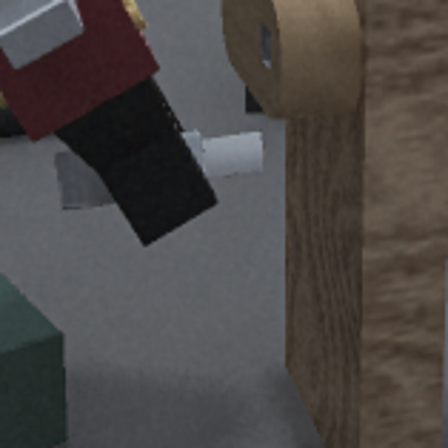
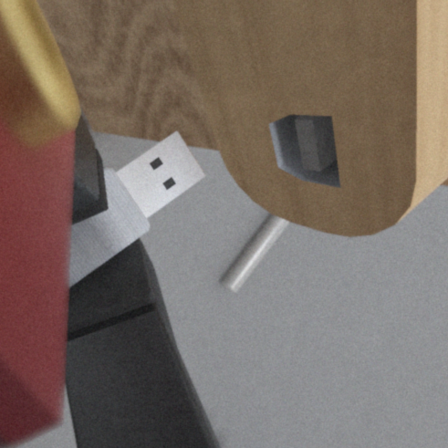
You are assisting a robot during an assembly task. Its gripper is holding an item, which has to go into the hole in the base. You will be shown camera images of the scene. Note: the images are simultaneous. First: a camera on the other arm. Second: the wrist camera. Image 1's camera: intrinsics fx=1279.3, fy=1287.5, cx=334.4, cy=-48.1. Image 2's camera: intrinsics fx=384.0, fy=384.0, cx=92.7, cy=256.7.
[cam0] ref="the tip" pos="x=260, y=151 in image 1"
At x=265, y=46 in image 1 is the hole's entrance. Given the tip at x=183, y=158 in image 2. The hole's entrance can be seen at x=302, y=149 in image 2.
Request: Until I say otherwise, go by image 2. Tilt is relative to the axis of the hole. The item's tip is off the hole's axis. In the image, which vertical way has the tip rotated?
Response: Down
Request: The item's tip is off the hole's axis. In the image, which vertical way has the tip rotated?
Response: Down
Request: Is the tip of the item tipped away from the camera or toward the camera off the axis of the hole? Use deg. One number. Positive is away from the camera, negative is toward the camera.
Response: -2
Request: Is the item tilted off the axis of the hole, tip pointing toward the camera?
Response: Yes
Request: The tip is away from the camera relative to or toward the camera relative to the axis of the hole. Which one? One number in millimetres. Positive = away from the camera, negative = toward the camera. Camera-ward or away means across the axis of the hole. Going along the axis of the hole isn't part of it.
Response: 18.8
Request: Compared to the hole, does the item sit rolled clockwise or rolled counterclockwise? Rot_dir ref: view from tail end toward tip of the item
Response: Counterclockwise
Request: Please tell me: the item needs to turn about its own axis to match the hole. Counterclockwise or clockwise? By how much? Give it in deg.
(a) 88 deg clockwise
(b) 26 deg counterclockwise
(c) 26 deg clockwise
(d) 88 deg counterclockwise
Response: c
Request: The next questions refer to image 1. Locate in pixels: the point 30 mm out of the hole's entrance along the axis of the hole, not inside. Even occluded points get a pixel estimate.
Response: x=111, y=58
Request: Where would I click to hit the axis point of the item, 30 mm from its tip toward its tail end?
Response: x=107, y=175
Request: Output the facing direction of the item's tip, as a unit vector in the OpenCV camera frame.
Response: [0.96, -0.11, 0.27]
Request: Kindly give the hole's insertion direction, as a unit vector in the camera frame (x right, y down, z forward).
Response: [0.96, -0.06, 0.28]
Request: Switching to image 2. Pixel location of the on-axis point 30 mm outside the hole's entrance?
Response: x=92, y=317
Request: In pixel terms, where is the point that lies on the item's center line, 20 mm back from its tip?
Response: x=81, y=229
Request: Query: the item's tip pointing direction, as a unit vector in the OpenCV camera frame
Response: [0.81, -0.58, 0.12]
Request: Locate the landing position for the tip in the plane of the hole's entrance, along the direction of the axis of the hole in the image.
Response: x=191, y=152
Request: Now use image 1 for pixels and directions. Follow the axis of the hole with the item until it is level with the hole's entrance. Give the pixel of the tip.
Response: x=269, y=150
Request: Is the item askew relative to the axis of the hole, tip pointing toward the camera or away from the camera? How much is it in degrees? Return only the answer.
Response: Toward, 1 deg
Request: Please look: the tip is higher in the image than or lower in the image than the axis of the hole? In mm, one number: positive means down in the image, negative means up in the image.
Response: 20.3
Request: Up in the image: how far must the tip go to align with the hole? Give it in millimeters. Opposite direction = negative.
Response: 20.3
